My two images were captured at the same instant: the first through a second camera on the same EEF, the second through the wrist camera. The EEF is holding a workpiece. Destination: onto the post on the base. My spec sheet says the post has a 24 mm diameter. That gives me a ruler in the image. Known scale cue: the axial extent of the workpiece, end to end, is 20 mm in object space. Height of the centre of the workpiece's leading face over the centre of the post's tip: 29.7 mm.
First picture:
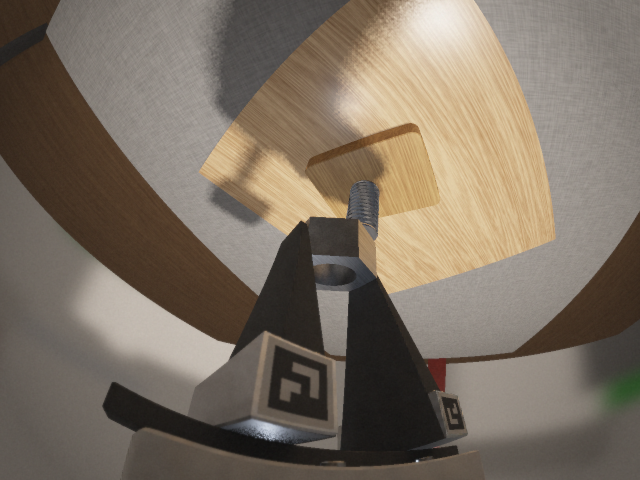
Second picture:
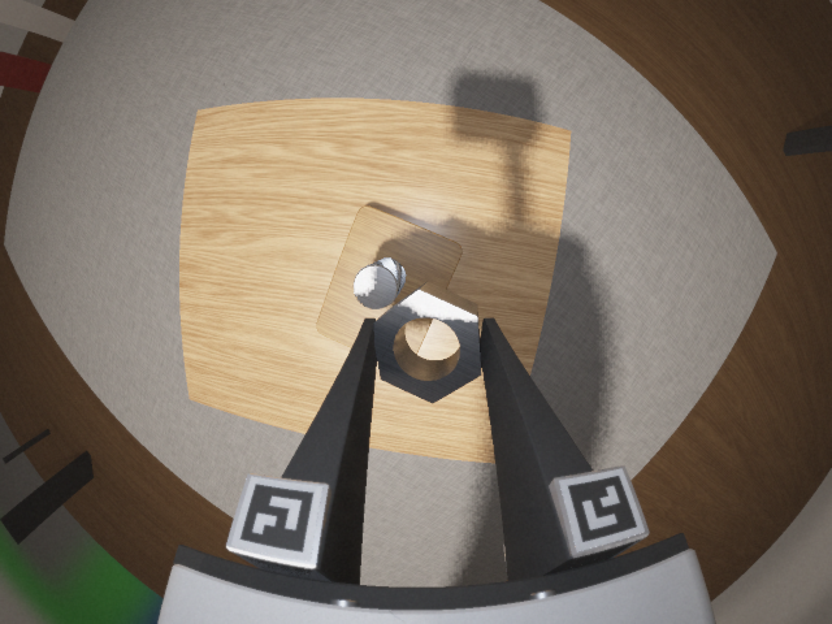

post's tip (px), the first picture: (360, 235)
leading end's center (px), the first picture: (333, 240)
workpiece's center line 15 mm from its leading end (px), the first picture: (331, 265)
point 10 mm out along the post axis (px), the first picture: (359, 247)
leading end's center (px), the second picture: (433, 333)
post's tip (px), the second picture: (374, 287)
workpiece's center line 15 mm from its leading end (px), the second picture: (428, 345)
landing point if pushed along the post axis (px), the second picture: (434, 316)
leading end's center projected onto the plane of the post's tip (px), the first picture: (340, 201)

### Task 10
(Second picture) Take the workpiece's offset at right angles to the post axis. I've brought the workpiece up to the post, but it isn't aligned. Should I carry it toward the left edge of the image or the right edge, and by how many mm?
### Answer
The left edge, 30.0 mm

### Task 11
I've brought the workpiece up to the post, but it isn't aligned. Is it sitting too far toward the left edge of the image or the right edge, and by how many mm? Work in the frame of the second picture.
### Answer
The right edge, 30.0 mm

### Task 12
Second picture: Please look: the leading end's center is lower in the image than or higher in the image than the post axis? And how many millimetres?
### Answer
14.5 mm lower

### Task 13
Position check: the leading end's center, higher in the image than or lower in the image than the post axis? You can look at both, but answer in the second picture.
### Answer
lower

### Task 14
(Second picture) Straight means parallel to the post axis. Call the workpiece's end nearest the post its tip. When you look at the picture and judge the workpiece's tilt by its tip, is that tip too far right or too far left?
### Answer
The tip is too far right.

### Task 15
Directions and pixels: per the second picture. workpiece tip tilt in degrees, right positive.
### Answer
7

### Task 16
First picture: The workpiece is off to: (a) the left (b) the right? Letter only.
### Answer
a

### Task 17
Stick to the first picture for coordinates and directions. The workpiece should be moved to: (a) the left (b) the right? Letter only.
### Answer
b
